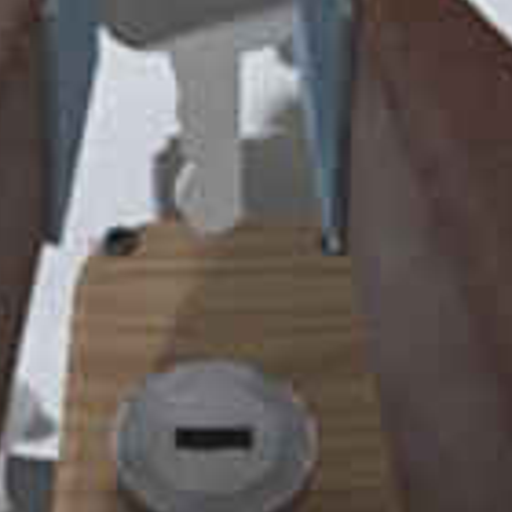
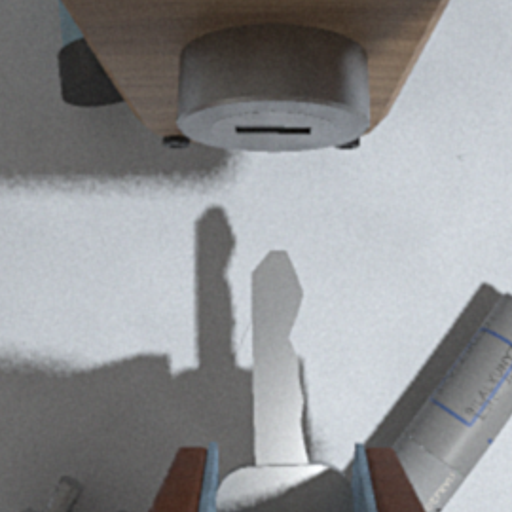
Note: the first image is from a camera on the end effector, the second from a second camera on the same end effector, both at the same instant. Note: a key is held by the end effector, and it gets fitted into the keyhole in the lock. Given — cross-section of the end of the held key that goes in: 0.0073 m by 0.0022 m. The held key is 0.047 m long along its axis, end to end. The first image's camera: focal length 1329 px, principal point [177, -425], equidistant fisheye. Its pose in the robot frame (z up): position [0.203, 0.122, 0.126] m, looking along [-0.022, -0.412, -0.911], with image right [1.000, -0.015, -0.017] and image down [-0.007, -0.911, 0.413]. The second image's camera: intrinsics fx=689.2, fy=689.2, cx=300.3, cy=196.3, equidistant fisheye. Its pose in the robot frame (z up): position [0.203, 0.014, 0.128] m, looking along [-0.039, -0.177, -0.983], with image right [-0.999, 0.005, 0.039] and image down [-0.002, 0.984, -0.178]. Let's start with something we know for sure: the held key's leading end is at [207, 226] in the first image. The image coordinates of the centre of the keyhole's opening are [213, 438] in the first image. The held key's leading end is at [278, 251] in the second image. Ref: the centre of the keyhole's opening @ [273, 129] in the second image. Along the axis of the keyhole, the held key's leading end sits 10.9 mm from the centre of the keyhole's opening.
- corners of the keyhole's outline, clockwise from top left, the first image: [174, 426], [253, 426], [253, 450], [173, 450]
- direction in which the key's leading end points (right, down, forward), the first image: [0.04, 0.91, 0.41]
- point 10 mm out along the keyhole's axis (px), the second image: [273, 222]
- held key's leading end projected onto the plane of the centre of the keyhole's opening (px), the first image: [207, 282]

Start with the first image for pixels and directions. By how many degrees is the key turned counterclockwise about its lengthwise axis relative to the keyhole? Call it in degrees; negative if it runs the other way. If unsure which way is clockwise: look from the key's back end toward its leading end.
0

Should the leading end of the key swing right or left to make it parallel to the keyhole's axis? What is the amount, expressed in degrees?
left, 1 deg

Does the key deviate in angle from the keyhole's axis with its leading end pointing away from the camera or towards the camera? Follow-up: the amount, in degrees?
0 deg

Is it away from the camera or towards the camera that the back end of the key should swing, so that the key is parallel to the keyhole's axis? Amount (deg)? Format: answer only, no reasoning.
0 deg

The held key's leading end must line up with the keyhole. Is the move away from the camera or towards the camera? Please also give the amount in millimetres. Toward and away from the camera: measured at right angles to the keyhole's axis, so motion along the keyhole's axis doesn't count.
towards, 21 mm

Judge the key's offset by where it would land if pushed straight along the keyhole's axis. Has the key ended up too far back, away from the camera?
Yes
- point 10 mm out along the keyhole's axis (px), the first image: [214, 392]
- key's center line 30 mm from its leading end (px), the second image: [284, 473]
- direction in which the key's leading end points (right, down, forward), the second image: [-0.03, -0.98, 0.18]
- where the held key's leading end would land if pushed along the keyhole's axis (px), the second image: [278, 171]

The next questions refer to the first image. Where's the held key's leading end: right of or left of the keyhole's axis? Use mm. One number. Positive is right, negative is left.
-1

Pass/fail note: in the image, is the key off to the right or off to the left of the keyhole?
Off to the left

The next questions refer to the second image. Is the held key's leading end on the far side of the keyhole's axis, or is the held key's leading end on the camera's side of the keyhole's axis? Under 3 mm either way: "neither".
far side

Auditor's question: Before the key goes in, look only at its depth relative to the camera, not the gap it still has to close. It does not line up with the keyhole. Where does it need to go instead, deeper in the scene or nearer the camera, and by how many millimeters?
Nearer the camera, 21 mm
